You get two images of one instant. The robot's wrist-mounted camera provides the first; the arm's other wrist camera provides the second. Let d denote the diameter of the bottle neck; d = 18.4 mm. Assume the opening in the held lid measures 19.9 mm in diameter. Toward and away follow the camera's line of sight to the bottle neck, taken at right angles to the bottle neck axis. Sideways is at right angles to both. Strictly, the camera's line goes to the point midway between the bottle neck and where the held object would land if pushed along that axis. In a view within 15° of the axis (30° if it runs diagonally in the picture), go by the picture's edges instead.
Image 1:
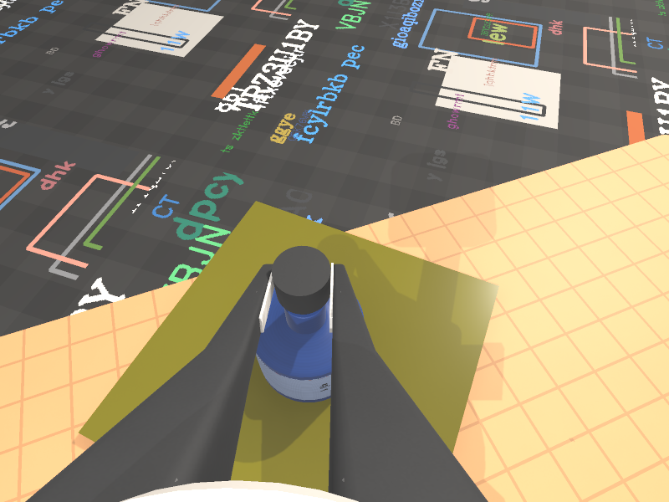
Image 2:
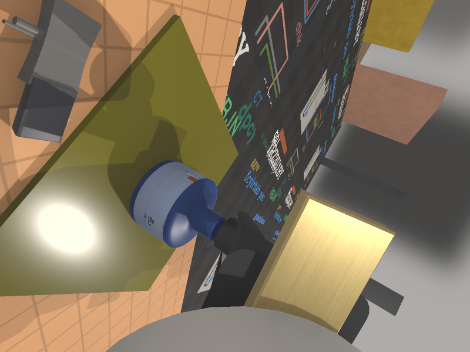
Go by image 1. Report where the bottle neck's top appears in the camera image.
[304, 299]

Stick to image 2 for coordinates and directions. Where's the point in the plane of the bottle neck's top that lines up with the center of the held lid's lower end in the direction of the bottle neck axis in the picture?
[219, 228]

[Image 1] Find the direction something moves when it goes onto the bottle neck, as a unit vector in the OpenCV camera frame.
[0.00, 0.59, 0.81]

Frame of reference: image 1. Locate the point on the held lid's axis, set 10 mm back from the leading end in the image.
[302, 277]

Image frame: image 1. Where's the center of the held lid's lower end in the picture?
[303, 289]

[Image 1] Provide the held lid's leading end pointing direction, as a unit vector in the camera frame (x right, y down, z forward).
[0.00, 0.55, 0.83]

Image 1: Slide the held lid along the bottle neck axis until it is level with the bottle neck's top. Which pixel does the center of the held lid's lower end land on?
[304, 295]

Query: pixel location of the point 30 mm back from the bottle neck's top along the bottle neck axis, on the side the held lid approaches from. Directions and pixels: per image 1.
[299, 258]

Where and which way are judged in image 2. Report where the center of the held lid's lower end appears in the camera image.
[224, 232]

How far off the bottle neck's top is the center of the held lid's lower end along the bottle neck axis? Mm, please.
5 mm

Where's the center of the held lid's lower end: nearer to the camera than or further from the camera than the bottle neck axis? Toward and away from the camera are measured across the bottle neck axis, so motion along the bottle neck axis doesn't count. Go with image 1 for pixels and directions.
further

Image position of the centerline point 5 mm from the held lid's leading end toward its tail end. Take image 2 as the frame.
[230, 235]

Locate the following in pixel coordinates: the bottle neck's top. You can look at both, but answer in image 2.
[217, 229]

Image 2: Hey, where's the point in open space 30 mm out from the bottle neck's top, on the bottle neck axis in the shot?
[255, 253]
